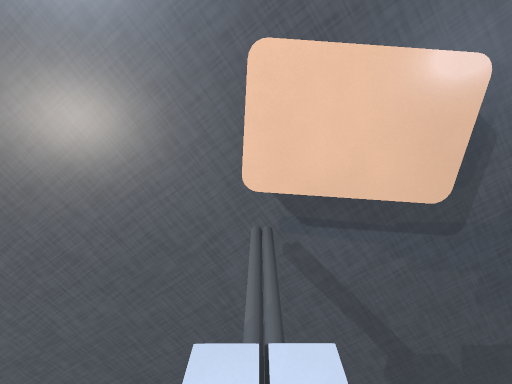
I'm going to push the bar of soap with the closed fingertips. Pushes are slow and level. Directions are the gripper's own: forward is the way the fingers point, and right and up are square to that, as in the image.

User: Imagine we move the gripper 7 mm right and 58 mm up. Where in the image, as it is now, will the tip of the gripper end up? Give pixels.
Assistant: (275, 119)

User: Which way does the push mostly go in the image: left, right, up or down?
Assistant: up

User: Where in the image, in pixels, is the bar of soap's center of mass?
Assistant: (346, 126)

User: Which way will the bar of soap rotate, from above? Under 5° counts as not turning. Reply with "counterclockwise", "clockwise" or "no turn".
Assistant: clockwise
